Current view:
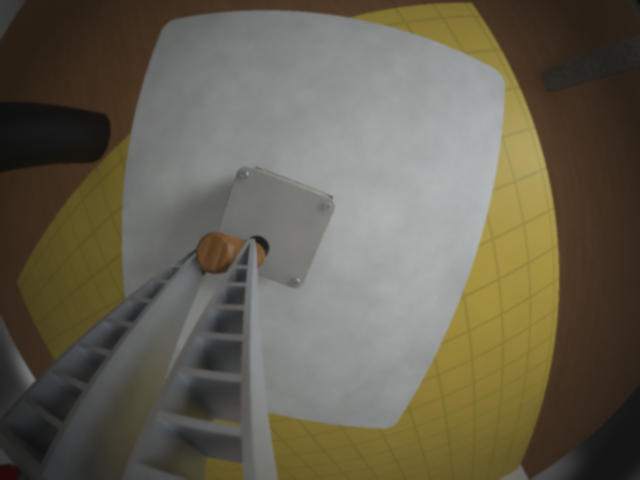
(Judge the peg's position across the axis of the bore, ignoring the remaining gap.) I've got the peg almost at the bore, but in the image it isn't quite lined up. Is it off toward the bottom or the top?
bottom

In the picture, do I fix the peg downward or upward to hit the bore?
Fix it upward in the picture.

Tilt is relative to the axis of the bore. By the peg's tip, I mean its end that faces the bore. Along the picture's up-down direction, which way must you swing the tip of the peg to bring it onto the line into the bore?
Upward

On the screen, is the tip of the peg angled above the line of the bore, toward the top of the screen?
No

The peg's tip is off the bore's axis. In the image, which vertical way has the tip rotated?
Down
